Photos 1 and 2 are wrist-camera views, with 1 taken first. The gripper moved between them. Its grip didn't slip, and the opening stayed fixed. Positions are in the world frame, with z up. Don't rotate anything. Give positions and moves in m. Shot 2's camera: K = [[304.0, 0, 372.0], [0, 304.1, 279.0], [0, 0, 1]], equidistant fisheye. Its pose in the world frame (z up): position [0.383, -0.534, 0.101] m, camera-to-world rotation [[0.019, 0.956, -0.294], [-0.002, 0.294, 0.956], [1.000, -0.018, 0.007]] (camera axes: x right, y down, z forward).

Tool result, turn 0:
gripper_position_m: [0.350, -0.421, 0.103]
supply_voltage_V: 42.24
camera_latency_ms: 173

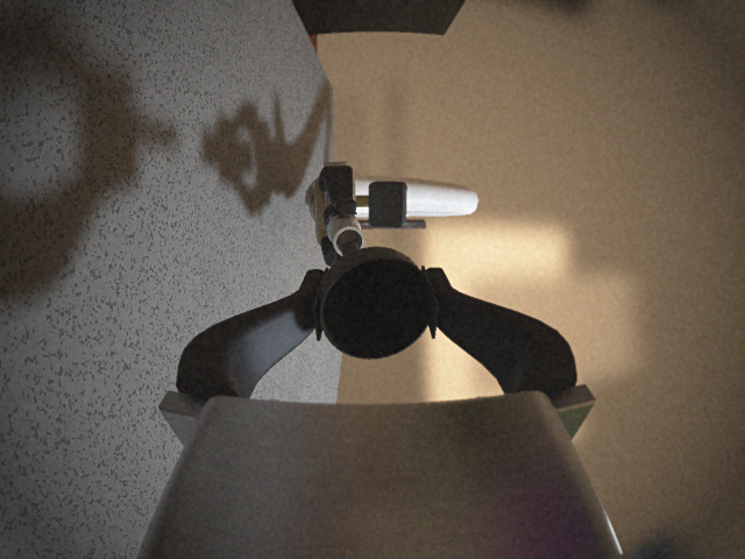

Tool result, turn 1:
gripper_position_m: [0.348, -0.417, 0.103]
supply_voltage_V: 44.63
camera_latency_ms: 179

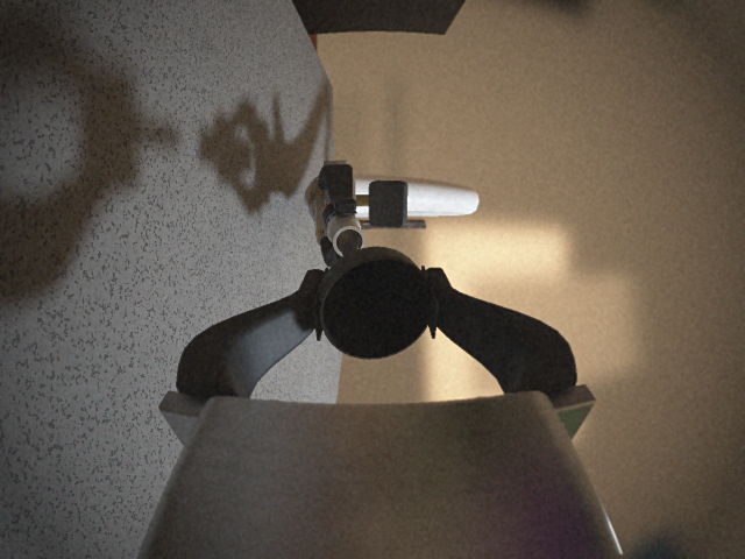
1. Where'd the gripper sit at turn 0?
[0.350, -0.421, 0.103]

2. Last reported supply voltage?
44.63 V
